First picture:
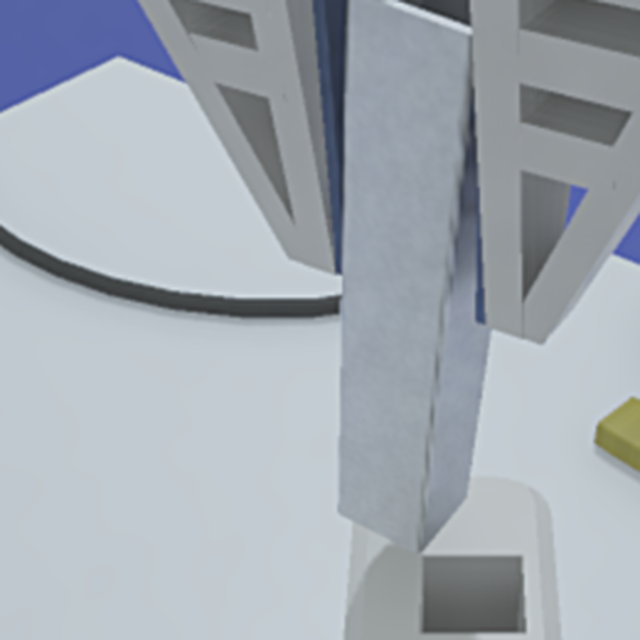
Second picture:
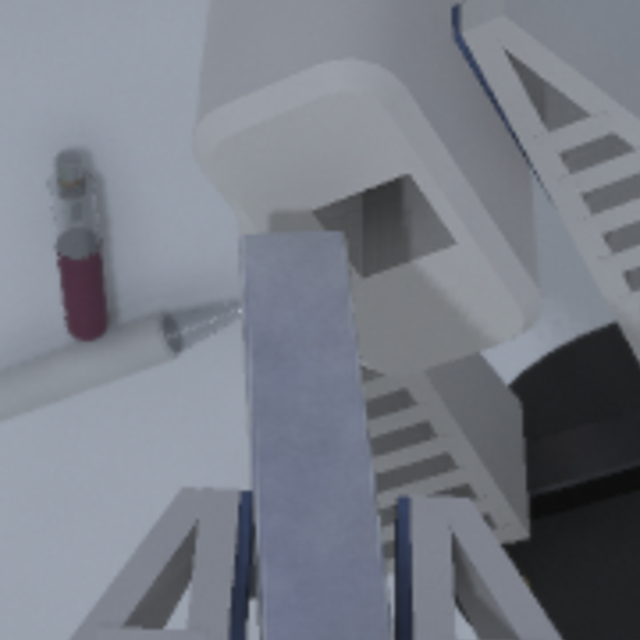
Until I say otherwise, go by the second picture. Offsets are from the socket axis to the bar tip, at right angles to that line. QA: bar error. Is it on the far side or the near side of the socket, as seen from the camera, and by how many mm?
Near side, 1.4 mm
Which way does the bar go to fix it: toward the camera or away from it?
Away from the camera, 1.4 mm.
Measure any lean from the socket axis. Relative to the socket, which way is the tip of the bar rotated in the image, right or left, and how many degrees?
Left, 5.7 degrees
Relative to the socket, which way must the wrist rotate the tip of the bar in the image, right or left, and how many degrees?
Right, 5.7 degrees
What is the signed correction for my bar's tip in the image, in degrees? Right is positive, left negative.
5.7°
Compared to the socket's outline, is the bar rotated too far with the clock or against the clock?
with
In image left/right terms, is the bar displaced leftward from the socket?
Yes
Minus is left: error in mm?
-8.9 mm
